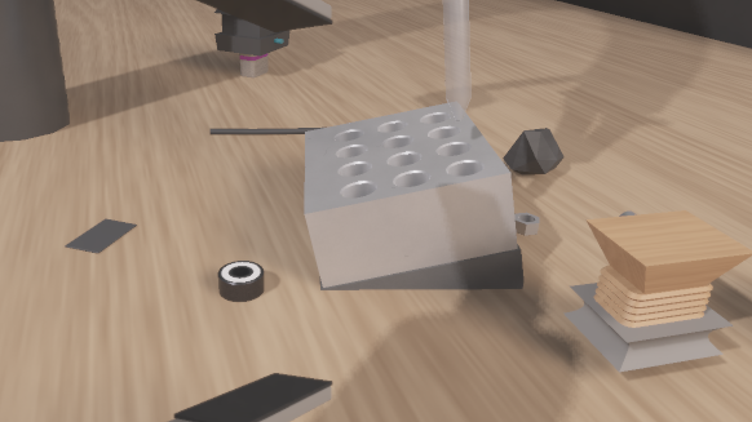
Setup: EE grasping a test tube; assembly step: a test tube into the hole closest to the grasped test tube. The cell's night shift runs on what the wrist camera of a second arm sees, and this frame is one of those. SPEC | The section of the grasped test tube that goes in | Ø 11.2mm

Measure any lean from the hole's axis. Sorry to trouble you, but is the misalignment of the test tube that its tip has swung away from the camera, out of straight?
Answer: No

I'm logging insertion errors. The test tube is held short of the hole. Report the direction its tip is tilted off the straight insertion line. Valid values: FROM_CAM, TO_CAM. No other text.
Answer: TO_CAM

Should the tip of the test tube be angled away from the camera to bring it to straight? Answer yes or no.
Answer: yes

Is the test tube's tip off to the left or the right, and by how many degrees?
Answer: The left, 6°

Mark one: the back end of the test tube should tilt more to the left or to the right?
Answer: left

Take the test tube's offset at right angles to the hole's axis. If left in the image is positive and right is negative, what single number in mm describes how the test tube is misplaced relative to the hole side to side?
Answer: -4.0 mm

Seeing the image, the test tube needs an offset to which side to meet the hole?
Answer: The left

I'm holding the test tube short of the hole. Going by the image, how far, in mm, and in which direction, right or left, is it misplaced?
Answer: 4.0 mm, right
